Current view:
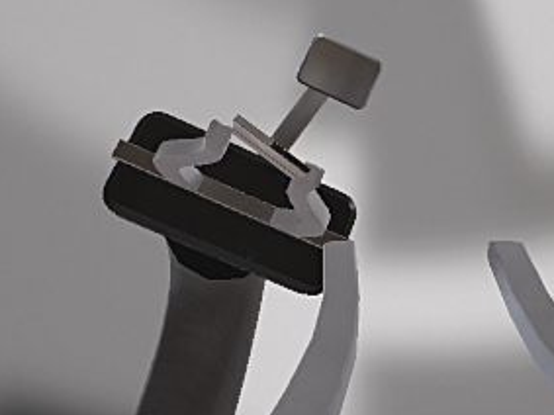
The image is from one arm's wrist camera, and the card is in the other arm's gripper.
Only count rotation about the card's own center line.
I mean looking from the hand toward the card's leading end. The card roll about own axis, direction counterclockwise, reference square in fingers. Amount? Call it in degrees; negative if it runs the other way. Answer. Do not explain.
13
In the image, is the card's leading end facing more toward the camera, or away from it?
toward
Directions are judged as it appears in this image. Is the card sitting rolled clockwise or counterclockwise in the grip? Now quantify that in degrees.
clockwise, 13 degrees
